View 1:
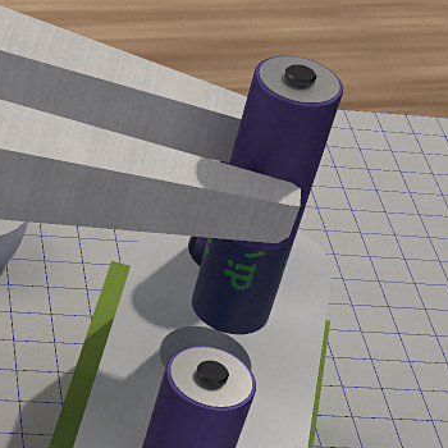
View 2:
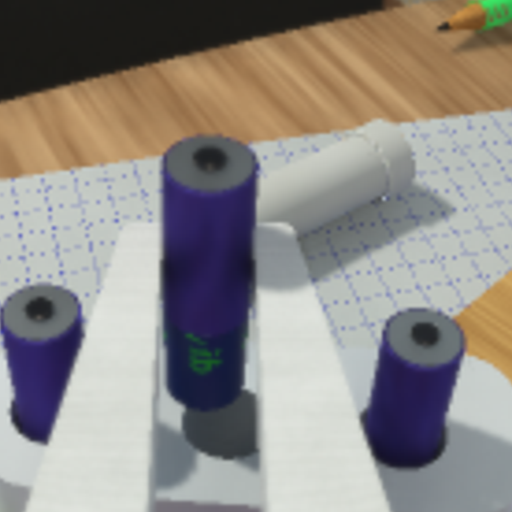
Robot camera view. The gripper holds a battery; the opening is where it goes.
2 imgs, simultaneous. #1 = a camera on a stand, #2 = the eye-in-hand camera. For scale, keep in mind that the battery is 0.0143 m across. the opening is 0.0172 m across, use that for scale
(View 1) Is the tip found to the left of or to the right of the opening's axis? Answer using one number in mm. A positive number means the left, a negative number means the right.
-1.4
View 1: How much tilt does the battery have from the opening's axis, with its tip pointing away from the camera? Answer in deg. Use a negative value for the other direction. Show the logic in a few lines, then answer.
If it were straight, the battery would be seen about 50° from end-on
It's seen about 49° from end-on
Its tail end leans 50 - 49 = 1° nearer to the camera, so its tip points further from the camera
So: 1
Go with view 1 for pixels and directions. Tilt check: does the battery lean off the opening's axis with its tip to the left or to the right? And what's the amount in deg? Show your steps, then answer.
Tip at [229, 308]
50 mm back along its center line: [299, 79]
If it were straight, that would be at [304, 78]
The difference has a component of 4.8 px to the left
At about 6.39 px/mm, that's 4.8 / 6.39 = 0.8 mm
Its tail end leans asin(0.8 / 50) = 1° that way, so its tip points to the right
So: 1 degree right
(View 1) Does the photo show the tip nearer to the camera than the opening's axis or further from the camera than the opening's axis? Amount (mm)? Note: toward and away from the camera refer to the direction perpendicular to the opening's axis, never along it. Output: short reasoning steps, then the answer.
View 1: tip at [229, 308], opening at [205, 358]
View 2: tip at [204, 380], opening at [227, 421]
Let g be the gap along the axis, d the offset away from view 1's camera, and s the offset to the right in view 1
s ≈ 1.4 mm
In view 1 it looks 10.0 mm out along the axis: 0.74 g + 0.67 d = 10.0
In view 2 it looks -4.4 mm across the axis (right is positive): -1.0 d + 0.1 s = -4.4
Solving: g = 9.4 mm, d = 4.5 mm
So: 4.5 mm further
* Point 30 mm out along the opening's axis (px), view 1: [245, 233]
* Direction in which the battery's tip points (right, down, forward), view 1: [-0.12, 0.73, 0.67]
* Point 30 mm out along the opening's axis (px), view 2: [231, 309]
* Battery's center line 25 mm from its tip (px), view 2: [207, 283]
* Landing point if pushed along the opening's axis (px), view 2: [204, 413]
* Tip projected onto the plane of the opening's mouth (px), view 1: [218, 345]
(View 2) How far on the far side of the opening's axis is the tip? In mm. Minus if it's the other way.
2.0
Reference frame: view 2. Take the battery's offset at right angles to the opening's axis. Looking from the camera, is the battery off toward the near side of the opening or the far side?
Far side
